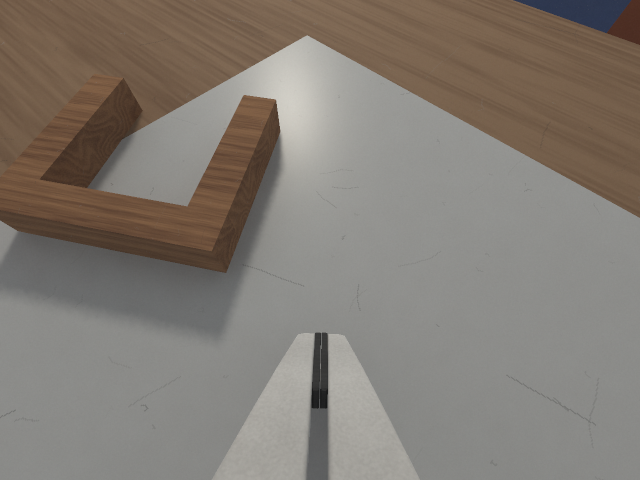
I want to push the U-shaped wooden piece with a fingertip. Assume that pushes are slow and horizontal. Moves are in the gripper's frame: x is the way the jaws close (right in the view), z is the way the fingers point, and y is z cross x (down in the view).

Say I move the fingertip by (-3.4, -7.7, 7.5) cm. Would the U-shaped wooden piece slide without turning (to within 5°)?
No.

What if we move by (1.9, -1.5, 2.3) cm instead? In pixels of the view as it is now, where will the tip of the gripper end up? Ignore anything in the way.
(370, 274)
